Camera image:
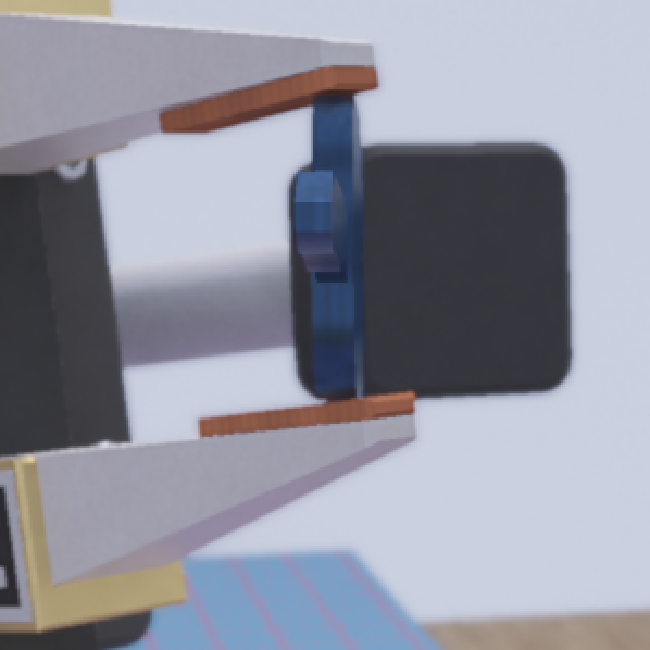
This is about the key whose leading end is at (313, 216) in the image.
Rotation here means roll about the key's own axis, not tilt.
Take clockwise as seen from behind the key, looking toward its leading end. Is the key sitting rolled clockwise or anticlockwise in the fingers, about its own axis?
anticlockwise
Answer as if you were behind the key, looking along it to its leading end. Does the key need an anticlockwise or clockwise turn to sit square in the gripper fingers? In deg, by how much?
6° clockwise
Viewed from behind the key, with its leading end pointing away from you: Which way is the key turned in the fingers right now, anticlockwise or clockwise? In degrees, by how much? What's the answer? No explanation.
6° anticlockwise
